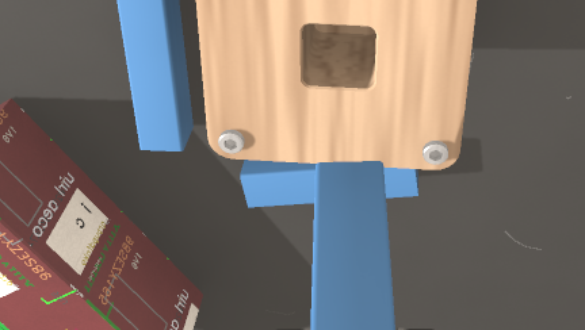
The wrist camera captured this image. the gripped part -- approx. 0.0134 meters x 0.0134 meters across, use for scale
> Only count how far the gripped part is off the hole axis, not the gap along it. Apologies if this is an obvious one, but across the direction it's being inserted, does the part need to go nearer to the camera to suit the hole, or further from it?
nearer
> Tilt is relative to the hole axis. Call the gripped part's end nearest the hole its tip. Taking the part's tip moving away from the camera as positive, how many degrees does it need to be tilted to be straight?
6°
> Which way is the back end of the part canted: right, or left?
It's canted right.
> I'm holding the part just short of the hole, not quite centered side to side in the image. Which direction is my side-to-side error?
Rightward.
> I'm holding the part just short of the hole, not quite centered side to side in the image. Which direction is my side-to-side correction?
Leftward.
